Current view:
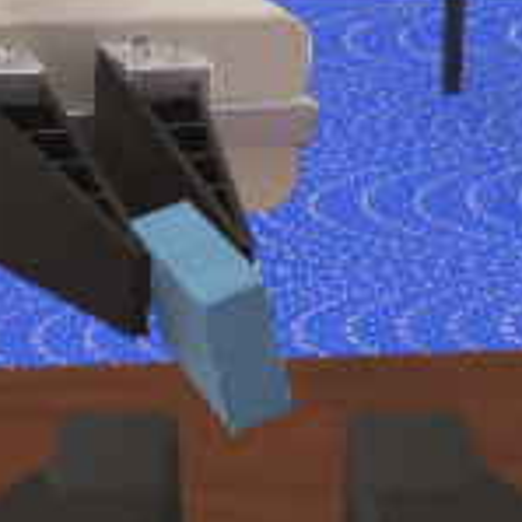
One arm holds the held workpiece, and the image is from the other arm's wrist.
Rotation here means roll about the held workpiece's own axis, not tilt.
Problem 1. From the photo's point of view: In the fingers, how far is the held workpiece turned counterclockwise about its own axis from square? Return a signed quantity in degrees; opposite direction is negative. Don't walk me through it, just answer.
+17
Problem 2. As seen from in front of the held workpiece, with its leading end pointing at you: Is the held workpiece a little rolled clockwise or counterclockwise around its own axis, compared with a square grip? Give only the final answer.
Counterclockwise
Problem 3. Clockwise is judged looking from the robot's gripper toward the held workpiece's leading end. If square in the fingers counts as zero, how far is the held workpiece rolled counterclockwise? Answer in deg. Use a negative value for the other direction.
-17
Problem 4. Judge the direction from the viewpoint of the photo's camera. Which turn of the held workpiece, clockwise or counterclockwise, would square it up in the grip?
Clockwise
